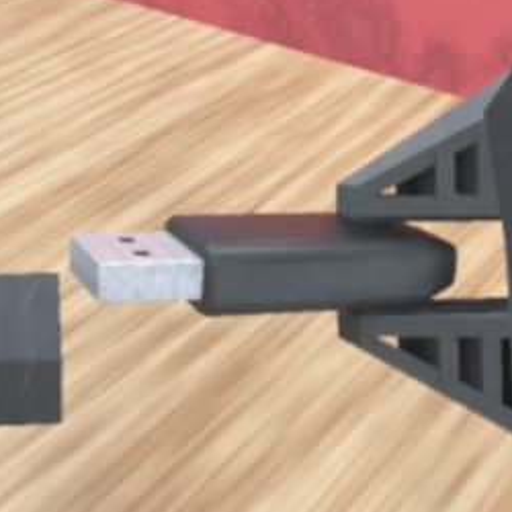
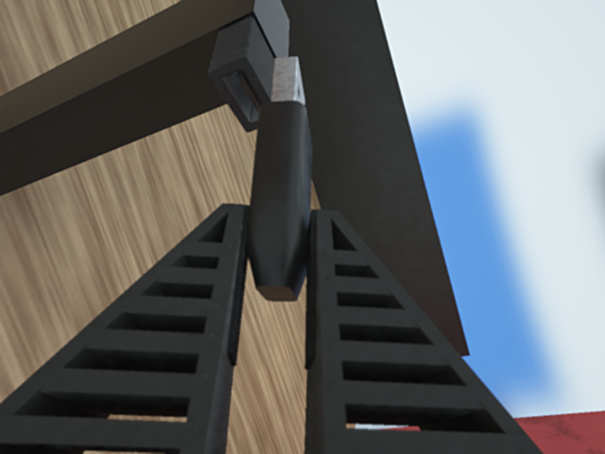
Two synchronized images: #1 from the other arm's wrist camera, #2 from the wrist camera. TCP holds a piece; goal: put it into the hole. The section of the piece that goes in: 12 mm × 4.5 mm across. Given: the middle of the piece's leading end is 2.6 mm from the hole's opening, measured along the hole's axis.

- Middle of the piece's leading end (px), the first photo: (83, 267)
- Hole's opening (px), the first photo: (60, 344)
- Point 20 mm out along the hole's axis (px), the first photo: (232, 339)
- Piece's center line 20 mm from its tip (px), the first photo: (249, 262)
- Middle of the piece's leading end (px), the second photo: (290, 80)
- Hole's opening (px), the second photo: (246, 97)
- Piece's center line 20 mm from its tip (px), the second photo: (285, 163)
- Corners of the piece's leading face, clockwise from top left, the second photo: (274, 57), (297, 55), (305, 100), (284, 101)
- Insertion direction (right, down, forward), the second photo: [0.00, -0.79, 0.61]
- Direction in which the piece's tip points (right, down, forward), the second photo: [0.04, -0.92, 0.40]
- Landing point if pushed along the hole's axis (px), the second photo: (290, 73)
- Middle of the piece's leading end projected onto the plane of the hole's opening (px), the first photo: (59, 268)

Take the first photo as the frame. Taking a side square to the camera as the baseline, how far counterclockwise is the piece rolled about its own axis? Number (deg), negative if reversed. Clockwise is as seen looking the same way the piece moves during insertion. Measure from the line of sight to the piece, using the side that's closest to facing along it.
17.5

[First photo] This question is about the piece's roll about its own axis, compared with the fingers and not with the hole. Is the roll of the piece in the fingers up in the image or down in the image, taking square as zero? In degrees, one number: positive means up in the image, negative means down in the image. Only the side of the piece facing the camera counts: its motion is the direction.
-11.7

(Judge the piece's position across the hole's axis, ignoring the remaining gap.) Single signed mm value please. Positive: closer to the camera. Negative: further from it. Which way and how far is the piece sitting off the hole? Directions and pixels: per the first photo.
7.7

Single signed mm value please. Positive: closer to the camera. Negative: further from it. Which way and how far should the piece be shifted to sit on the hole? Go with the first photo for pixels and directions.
-7.7

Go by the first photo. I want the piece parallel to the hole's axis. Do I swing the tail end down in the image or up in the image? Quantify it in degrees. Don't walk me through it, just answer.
0.6° down

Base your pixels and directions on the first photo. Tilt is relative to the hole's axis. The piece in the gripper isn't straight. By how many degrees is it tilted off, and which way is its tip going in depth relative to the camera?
14.4°, tip toward the camera

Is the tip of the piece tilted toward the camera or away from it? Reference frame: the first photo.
toward

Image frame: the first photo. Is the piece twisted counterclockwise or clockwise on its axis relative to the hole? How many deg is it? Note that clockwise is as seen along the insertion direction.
16.0° clockwise

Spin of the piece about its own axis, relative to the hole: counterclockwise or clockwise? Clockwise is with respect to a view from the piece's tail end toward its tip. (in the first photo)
Clockwise
